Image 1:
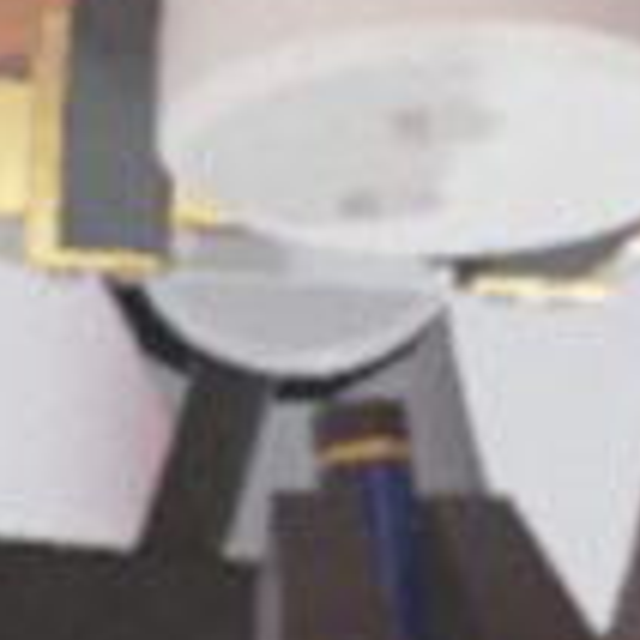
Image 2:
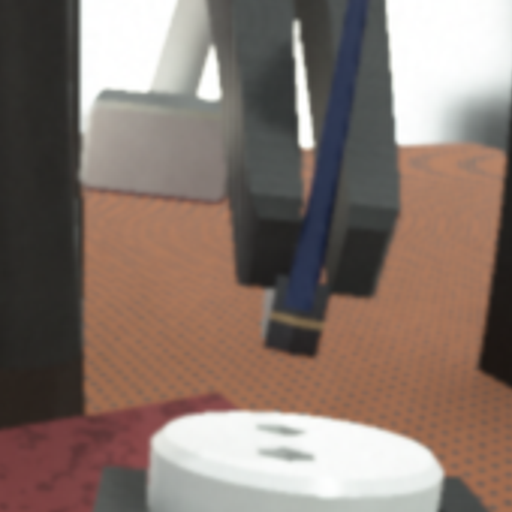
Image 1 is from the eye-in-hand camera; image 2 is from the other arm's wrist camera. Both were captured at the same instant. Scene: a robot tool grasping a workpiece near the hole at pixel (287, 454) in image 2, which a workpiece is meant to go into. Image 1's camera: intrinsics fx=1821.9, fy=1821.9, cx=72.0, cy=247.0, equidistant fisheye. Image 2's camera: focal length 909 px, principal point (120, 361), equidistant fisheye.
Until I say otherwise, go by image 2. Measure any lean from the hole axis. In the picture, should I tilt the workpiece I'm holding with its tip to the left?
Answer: No

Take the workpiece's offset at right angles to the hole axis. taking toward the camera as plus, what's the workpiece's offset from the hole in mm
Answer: +5.1 mm

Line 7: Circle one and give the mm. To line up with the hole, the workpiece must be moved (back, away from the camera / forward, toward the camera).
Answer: Back, away from the camera, 5.1 mm

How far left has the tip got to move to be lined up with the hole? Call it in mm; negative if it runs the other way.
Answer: -1.0

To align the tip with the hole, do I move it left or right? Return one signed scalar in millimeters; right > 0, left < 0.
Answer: 1.0
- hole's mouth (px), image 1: (391, 206)
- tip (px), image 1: (356, 406)
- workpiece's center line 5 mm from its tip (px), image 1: (365, 480)
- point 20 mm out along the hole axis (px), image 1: (395, 504)
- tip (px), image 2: (290, 351)
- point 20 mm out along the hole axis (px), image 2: (306, 281)
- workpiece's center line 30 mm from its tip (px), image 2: (344, 80)
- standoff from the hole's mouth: 12.5 mm
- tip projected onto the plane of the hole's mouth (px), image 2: (278, 463)
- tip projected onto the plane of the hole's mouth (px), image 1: (355, 230)

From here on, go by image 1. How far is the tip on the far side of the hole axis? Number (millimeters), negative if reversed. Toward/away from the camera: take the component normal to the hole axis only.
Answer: 4.6

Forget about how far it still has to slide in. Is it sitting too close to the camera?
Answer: No
